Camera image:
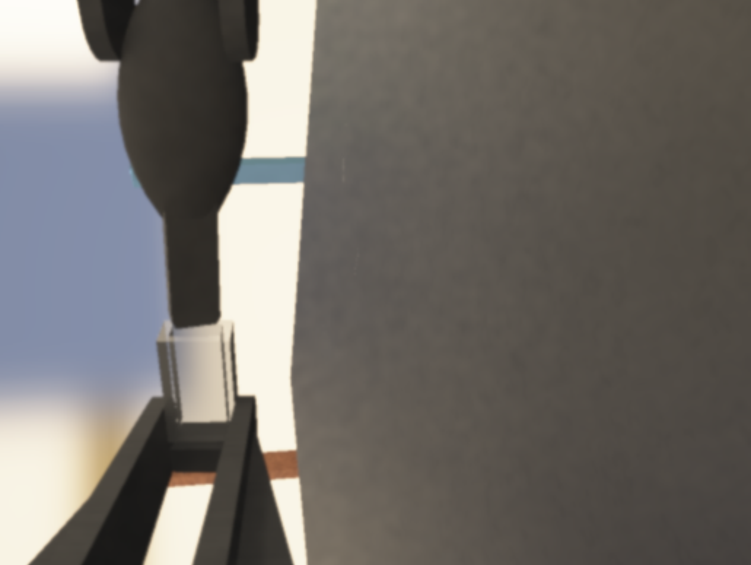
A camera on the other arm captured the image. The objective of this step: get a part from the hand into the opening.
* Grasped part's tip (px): [195, 322]
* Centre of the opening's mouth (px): [195, 330]
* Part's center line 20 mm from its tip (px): [189, 197]
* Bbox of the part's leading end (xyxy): [173, 316, 216, 329]
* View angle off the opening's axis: 62°
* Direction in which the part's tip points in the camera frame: [-0.03, 0.91, 0.42]
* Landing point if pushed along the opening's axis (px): [195, 330]
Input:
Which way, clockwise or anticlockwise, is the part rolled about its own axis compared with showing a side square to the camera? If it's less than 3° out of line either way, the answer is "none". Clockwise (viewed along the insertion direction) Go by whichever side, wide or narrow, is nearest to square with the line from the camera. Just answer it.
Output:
Anticlockwise
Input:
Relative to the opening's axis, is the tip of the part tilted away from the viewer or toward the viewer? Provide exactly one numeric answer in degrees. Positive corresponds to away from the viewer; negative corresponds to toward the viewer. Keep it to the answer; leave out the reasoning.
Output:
1
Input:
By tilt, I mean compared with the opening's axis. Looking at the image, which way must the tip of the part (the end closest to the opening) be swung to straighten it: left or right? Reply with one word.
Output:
right
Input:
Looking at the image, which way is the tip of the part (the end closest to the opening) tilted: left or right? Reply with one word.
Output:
left
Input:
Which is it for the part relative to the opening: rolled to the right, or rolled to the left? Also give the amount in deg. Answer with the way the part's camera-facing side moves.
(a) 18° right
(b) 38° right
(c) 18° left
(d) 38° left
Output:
a
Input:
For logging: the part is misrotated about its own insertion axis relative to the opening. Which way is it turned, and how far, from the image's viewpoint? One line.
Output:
counterclockwise 18 degrees
